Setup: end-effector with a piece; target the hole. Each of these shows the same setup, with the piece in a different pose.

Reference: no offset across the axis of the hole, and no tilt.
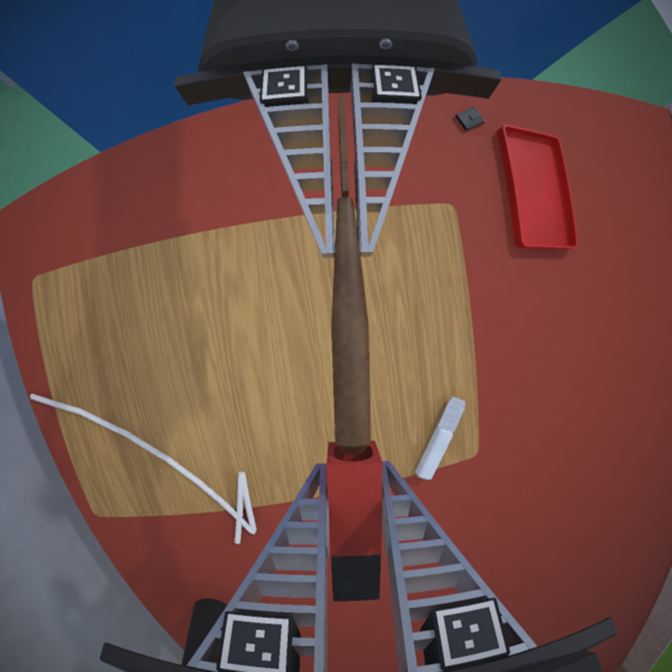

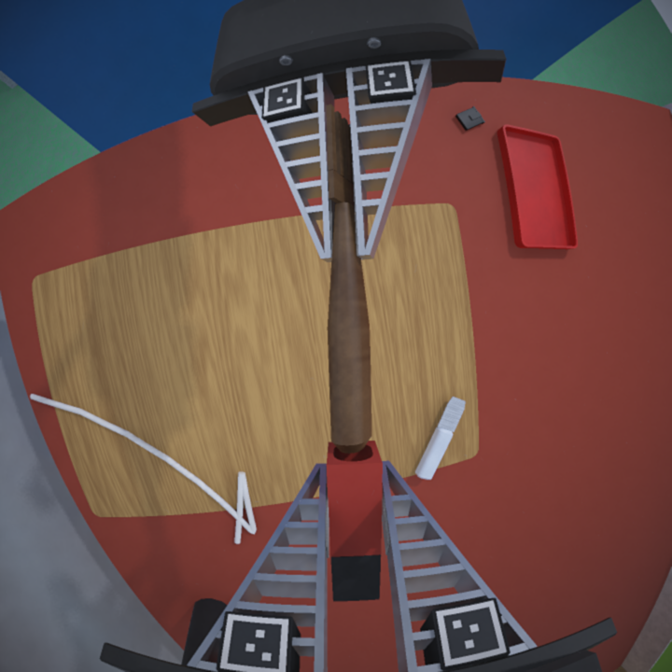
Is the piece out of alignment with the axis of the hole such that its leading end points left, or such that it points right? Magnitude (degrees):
0°

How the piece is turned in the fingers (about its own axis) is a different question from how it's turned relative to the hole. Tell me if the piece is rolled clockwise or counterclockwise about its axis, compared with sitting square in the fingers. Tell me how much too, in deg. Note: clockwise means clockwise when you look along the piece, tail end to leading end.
clockwise, 13°

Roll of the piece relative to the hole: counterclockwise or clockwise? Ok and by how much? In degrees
clockwise, 28°

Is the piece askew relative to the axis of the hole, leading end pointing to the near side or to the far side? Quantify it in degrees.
0°

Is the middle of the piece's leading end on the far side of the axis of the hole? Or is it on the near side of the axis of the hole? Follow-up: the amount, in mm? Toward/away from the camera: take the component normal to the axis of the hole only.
far side, 3.0 mm
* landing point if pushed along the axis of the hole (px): [352, 448]
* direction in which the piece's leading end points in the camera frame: [0.03, 1.00, 0.03]
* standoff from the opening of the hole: 0.1 mm

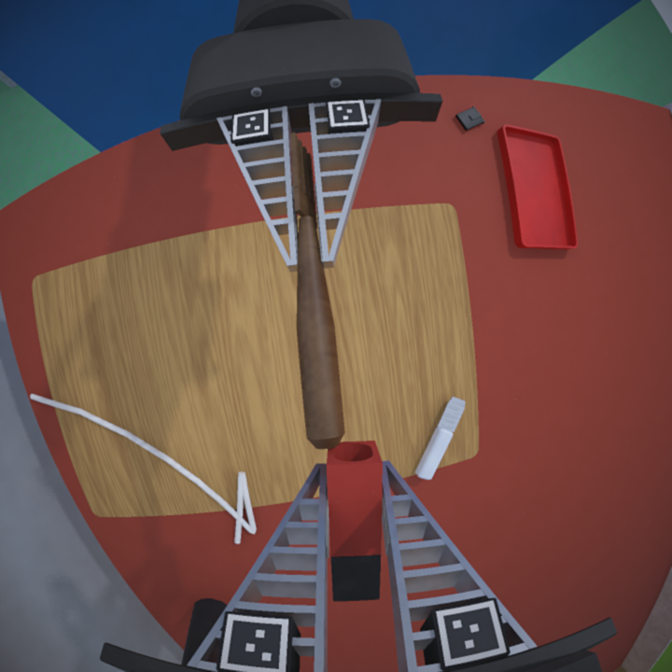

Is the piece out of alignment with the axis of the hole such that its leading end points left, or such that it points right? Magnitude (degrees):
right, 4°

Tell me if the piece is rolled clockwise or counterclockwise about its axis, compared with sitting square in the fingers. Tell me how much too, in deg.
clockwise, 17°

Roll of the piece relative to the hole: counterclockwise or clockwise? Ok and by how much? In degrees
clockwise, 17°

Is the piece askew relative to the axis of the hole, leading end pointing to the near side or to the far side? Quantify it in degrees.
near side, 9°

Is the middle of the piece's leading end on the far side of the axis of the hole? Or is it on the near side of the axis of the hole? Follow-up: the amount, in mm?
far side, 3.7 mm
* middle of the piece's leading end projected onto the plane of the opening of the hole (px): [327, 448]
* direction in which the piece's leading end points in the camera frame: [0.10, 0.99, -0.13]
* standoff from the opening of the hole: 1.0 mm

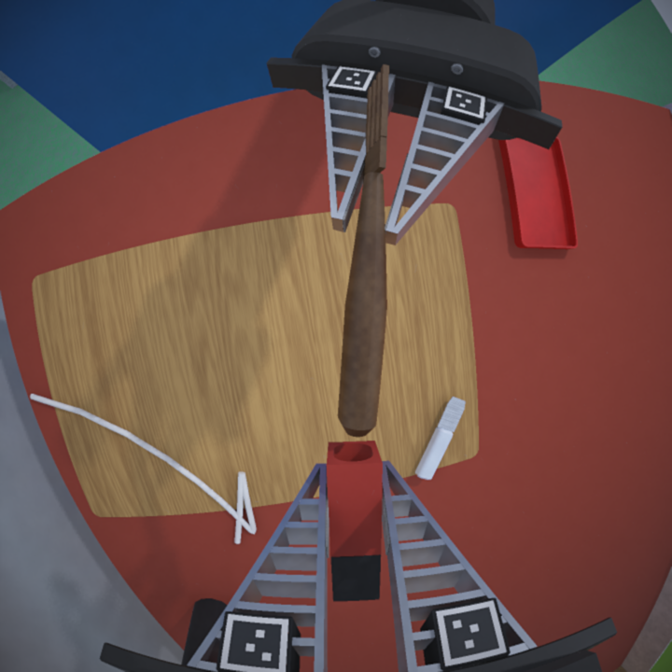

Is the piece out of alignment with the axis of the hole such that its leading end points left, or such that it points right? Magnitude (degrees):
left, 6°

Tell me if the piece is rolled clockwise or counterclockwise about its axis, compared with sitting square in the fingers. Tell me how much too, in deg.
counterclockwise, 21°

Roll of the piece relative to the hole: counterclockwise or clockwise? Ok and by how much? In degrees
counterclockwise, 11°

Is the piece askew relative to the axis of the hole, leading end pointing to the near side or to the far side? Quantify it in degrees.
far side, 7°

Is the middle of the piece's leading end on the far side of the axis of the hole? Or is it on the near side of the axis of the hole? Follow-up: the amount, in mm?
far side, 1.3 mm
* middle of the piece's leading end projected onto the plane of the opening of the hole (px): [356, 450]
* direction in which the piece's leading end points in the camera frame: [-0.06, 0.99, 0.15]
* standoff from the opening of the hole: 7.1 mm

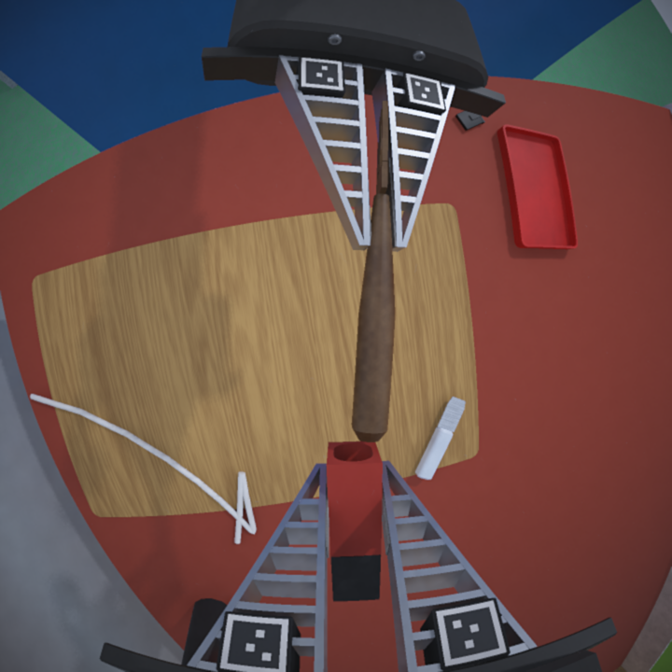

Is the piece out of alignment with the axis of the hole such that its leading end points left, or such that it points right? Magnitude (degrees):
left, 5°

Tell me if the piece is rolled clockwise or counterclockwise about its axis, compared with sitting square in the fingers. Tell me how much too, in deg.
clockwise, 13°

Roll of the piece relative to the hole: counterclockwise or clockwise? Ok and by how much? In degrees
0°

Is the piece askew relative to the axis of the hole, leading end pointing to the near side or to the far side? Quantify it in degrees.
near side, 3°

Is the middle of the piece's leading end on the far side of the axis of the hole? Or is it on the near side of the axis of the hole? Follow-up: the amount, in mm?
far side, 1.6 mm
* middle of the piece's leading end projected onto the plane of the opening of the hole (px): [368, 449]
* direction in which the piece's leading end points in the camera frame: [-0.06, 1.00, -0.02]
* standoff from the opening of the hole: 4.2 mm
